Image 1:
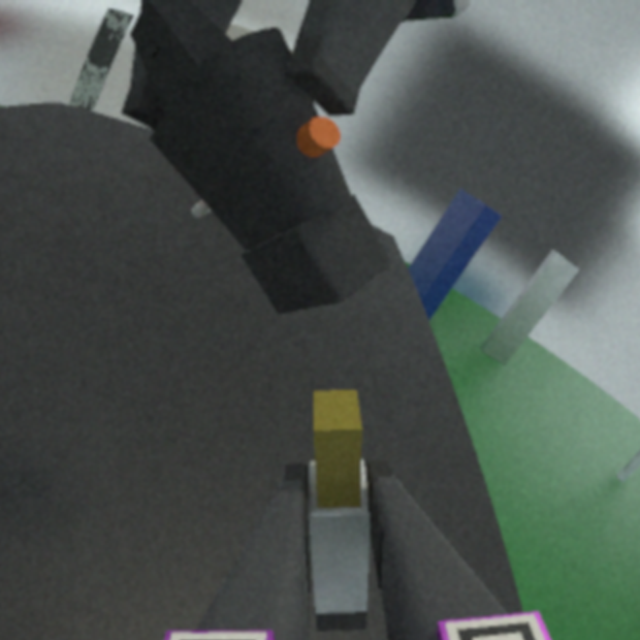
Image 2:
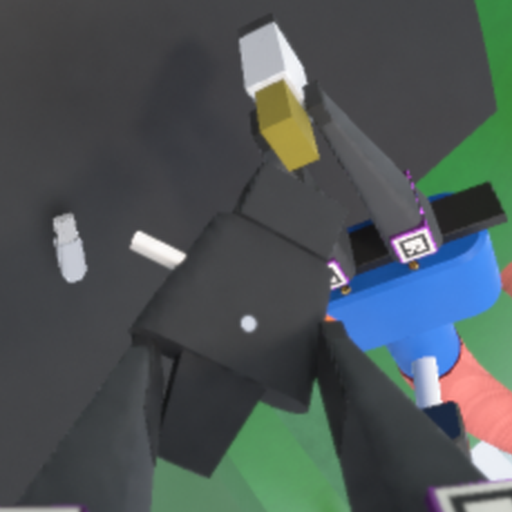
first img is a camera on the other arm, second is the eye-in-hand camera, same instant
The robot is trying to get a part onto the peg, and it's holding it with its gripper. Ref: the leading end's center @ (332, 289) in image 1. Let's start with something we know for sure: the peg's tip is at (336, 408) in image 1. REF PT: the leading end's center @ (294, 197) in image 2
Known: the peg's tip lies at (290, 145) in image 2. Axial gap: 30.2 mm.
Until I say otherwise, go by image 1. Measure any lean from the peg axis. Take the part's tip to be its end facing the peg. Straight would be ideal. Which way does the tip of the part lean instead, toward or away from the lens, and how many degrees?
Toward the lens, 2°
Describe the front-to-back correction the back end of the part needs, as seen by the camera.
Leaning toward the camera
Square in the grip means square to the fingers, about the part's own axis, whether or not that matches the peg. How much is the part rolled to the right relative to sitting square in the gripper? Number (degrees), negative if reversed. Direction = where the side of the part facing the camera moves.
-18
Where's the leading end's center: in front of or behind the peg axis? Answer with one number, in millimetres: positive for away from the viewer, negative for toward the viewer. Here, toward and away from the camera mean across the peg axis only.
4.7
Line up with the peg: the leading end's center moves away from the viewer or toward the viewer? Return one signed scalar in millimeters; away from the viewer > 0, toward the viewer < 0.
-4.7
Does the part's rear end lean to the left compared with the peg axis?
yes
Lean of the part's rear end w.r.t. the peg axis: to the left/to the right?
left
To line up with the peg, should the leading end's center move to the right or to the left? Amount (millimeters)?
0.3 mm right
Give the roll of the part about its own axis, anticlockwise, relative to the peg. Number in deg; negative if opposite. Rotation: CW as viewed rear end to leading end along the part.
39
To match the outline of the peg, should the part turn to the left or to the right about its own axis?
left
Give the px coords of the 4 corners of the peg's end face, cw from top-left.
(313, 391), (356, 390), (361, 429), (313, 430)
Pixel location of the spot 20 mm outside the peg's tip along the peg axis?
(334, 335)
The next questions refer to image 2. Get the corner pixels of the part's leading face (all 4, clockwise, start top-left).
(263, 159), (350, 208), (322, 232), (243, 188)
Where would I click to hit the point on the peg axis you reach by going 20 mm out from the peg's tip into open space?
(298, 184)
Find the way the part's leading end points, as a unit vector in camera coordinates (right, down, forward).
[0.37, -0.89, 0.25]
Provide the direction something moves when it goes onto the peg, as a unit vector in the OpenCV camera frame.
[-0.06, -0.88, 0.47]
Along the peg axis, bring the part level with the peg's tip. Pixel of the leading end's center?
(283, 136)
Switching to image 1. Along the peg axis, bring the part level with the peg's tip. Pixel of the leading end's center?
(334, 400)
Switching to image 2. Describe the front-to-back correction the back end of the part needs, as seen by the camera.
Leaning toward the camera
